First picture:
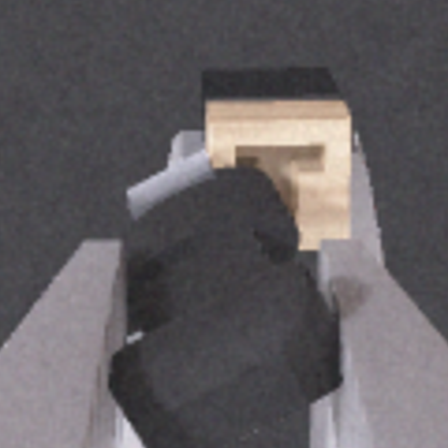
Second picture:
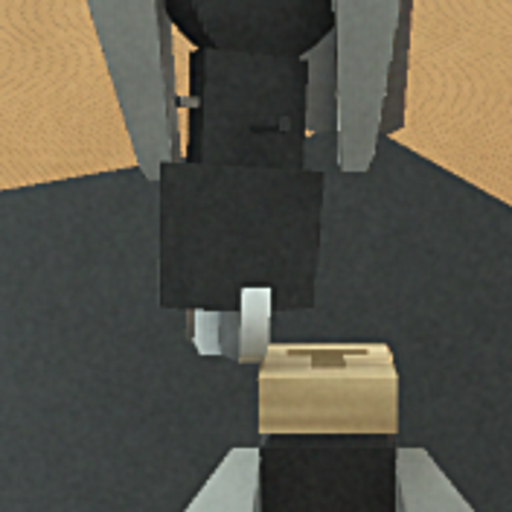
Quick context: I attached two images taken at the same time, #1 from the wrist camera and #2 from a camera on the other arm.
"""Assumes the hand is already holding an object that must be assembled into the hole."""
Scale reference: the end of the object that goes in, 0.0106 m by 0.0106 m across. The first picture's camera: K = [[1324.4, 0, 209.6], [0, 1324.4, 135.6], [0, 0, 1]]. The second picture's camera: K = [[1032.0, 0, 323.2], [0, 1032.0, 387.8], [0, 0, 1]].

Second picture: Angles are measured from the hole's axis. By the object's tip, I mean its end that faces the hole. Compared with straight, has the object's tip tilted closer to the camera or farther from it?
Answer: Closer to the camera.
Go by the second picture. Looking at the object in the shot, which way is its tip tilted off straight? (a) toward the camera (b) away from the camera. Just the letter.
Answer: a
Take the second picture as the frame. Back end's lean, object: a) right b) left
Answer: a
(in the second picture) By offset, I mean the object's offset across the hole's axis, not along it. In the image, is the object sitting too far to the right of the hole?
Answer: No
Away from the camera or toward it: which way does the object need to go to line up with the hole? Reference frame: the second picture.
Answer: away
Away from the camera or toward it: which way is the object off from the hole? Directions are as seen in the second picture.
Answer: toward
